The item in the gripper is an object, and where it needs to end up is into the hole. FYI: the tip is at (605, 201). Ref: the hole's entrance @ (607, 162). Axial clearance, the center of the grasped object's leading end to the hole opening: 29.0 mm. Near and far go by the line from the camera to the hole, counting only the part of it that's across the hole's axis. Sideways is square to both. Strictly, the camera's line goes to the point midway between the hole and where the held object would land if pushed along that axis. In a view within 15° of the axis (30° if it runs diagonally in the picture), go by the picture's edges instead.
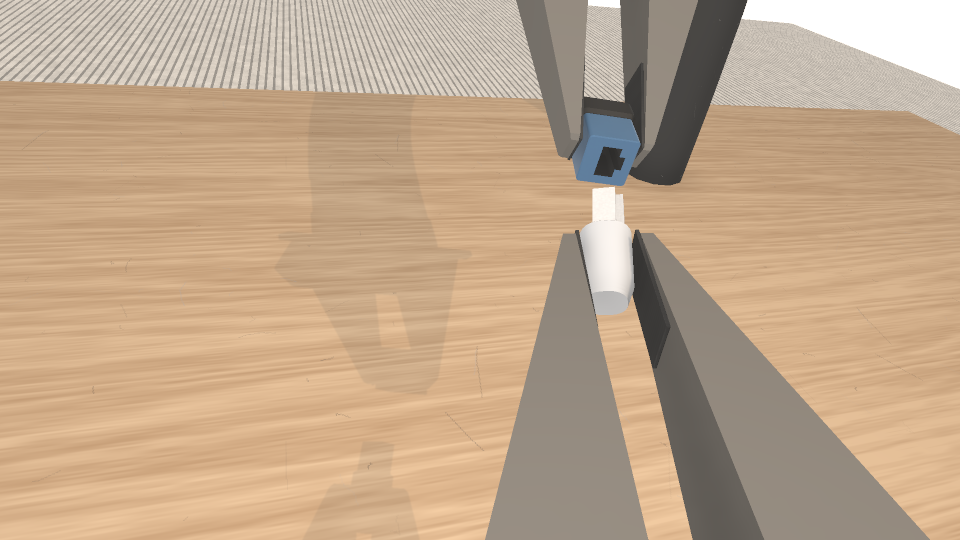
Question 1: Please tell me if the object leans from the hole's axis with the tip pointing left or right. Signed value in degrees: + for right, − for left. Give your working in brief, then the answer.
Tip at (605, 201)
30 mm back along its center line: (606, 275)
If it were straight, that would be at (622, 267)
The difference has a component of 18.0 px left
At about 3.73 px/mm, that's 18.0 / 3.73 = 4.8 mm
Its rear end leans asin(4.8 / 30) = 9° that way, so its tip points right
Answer: 9
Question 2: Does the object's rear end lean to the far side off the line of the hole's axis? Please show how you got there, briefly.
Tip at (605, 201)
30 mm back along its center line: (606, 275)
If it were straight, that would be at (622, 267)
The difference has a component of 5.2 px to the far side
At about 2.55 px/mm, that's 5.2 / 2.55 = 2.0 mm
Its rear end leans asin(2.0 / 30) = 4° that way, so its tip points to the near side
Answer: yes
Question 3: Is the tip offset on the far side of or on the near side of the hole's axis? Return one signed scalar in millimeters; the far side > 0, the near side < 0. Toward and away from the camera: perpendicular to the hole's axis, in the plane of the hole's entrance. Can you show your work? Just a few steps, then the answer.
Tip at (605, 201), hole at (607, 162)
Gap along the axis ≈ 29.0 mm
Pushed straight in, it lands at (592, 151)
Its miss has a component of 15.2 px to the near side
Scale that way ≈ 2.36 px/mm
Offset = 15.2 / 2.36 = 6.4 mm
Answer: -6.4
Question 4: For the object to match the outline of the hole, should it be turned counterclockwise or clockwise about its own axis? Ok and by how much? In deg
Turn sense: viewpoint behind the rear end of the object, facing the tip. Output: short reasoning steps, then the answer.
Across its tip, its midline runs from (590, 202) to (619, 199)
Matched to the hole, that would run from (591, 198) to (618, 203)
So it's rolled about 23° counterclockwise
Answer: clockwise, 23°
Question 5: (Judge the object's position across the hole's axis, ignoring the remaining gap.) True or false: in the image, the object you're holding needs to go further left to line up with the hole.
False
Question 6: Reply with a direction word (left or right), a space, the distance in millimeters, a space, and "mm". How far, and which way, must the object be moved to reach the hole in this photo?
right 4.1 mm
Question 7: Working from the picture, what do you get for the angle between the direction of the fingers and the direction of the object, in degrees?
11°
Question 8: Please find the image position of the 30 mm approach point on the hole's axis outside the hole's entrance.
(622, 214)
